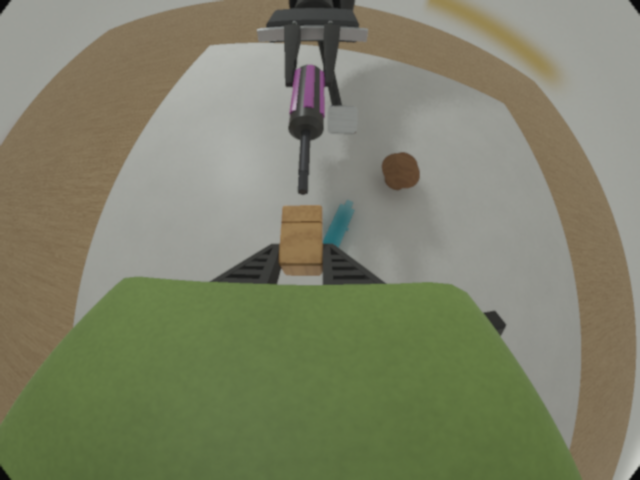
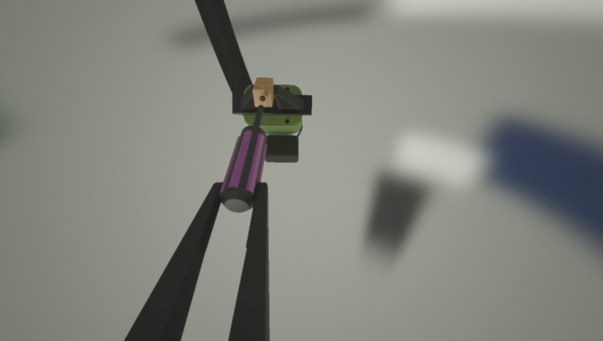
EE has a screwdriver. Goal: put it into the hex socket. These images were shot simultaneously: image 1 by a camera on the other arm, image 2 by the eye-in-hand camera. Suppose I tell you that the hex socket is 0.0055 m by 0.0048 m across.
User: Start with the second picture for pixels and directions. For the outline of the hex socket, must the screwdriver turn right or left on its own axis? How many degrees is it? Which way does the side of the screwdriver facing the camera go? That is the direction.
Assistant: Can't tell exactly from this view: probably between 5° left and 28° right. A closer look or another angle would help.
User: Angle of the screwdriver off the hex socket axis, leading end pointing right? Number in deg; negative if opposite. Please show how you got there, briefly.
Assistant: Leading end at [261, 107]
50 mm back along its center line: [251, 145]
If it were straight, that would be at [251, 145]
The difference has a component of 0.0 px right
At about 1.5 px/mm, that's 0.0 / 1.5 = 0.0 mm
Its rear end leans asin(0.0 / 50) = 0° that way
So: 0
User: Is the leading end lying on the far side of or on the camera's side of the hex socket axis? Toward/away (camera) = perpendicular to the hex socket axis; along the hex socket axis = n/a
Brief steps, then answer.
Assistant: The second picture: leading end at [261, 107], hex socket at [262, 98]
The first picture: leading end at [302, 192], hex socket at [303, 214]
Let g be the gap along the axis, d the offset away from the second picture's camera, and s the offset to the right in the second picture
s ≈ 0.6 mm
In the second picture it looks 6.9 mm out along the axis: 0.5 g + 0.87 d = 6.9
In the first picture it looks 9.3 mm out along the axis: 0.88 g + 0.43 d + 0.19 s = 9.3
Solving: g = 9.1 mm, d = 2.7 mm
So: Far side
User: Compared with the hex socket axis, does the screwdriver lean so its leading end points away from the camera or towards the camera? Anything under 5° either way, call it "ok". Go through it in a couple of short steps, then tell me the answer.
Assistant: If it were straight, the screwdriver would be seen about 32° from end-on
It's seen about 32° from end-on
Its rear end leans 32 - 32 = 0°
So: ok
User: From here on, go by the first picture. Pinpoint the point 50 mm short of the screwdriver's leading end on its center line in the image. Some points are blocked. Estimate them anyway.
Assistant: [306, 117]
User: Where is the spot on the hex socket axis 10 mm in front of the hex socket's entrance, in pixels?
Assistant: [304, 194]
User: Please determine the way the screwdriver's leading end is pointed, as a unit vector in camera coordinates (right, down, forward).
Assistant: [0.00, 0.93, -0.38]
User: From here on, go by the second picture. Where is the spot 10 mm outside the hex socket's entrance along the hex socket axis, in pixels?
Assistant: [261, 104]
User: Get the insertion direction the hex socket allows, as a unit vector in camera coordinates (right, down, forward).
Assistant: [0.00, -0.72, 0.69]
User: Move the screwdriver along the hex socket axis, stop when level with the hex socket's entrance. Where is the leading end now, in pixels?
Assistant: [262, 101]
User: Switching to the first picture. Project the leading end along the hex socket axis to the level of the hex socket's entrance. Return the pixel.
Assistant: [302, 211]
